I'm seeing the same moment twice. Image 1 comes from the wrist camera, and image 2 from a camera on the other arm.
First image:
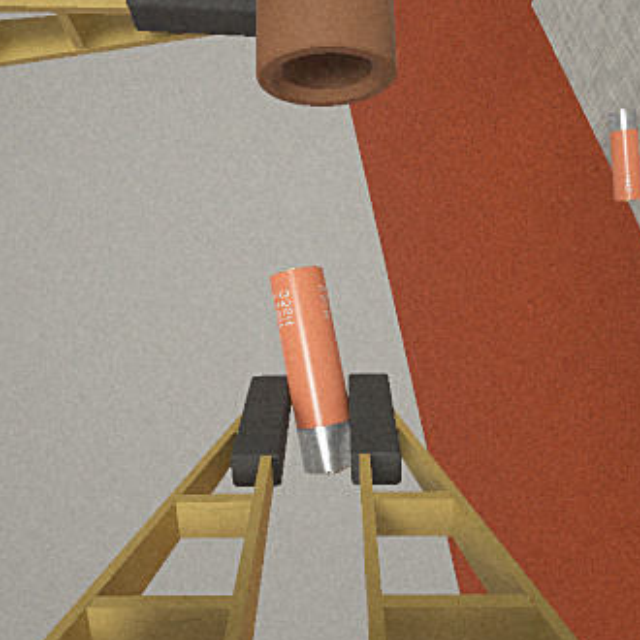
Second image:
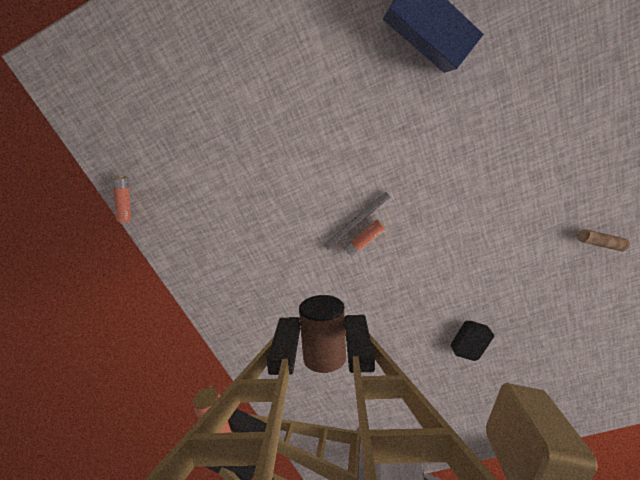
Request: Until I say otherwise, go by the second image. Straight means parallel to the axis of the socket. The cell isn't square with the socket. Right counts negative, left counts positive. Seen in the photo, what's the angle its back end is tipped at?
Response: -3°

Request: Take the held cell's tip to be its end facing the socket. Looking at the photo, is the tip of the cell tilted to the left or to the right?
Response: To the left.

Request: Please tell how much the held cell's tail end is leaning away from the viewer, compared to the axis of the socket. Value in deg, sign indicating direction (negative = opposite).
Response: 9

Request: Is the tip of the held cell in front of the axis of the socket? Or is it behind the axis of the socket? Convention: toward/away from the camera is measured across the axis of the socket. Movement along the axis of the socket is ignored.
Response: behind

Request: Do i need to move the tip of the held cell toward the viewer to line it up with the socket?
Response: yes
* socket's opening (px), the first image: (326, 79)
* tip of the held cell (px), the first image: (295, 271)
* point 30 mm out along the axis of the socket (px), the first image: (332, 260)
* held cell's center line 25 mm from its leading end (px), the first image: (313, 366)
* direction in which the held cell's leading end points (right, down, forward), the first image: [-0.19, -0.96, 0.19]
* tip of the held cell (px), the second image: (205, 397)
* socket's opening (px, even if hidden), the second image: (324, 358)
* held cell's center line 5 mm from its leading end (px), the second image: (207, 403)
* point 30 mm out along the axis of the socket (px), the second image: (327, 403)
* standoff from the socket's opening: 22.4 mm
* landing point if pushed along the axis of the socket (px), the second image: (198, 363)
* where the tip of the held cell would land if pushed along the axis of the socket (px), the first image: (294, 189)
